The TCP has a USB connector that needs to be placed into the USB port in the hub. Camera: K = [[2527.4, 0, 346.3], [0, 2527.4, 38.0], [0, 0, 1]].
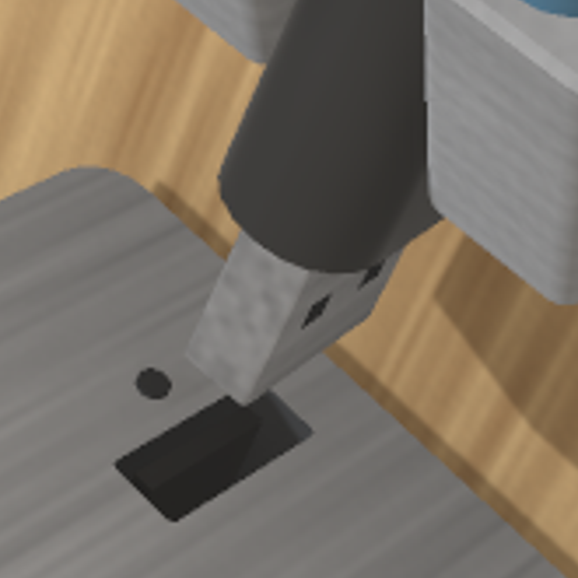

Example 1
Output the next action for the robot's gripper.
Roll the USB connector 4° clockwise, as seen from its rear end. Move the USB connector 0.8 mm toward the camera. Then guide it straight in.
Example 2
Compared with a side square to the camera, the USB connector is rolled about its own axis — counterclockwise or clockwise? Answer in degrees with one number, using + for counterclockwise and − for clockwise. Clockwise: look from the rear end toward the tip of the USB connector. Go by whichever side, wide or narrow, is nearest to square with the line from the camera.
-20
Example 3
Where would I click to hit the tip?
[277, 336]
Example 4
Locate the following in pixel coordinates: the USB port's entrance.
[216, 448]
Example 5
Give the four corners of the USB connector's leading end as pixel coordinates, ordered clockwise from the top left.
[179, 356], [310, 268], [370, 318], [242, 410]
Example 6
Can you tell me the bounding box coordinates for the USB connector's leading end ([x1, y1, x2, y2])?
[179, 268, 370, 410]
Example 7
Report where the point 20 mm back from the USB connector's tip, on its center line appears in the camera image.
[411, 65]
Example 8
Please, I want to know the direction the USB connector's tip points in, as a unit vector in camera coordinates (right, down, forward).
[-0.35, 0.74, 0.57]
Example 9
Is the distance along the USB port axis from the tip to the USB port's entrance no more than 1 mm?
no
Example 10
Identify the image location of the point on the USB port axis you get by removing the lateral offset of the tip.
[266, 343]
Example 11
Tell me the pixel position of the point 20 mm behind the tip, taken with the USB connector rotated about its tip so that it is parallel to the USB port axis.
[409, 66]
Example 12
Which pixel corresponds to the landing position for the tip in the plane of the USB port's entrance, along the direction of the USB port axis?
[226, 441]
